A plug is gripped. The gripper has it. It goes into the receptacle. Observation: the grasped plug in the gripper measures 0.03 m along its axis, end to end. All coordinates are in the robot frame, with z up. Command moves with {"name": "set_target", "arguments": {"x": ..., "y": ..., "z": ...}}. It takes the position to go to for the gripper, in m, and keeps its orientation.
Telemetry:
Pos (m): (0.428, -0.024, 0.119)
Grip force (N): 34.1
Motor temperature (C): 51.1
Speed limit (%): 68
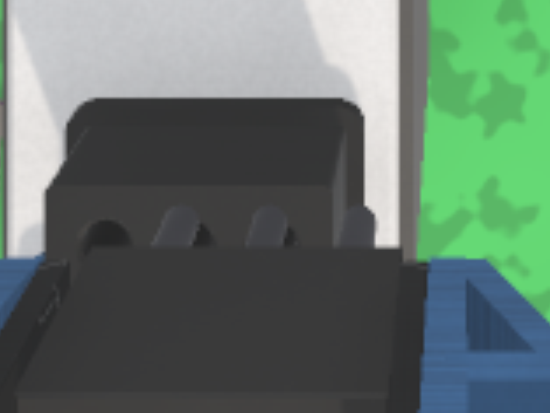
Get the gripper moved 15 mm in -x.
{"name": "set_target", "arguments": {"x": 0.413, "y": -0.024, "z": 0.119}}

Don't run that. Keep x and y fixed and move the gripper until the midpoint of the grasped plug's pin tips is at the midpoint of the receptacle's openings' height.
{"name": "set_target", "arguments": {"x": 0.428, "y": -0.024, "z": 0.112}}
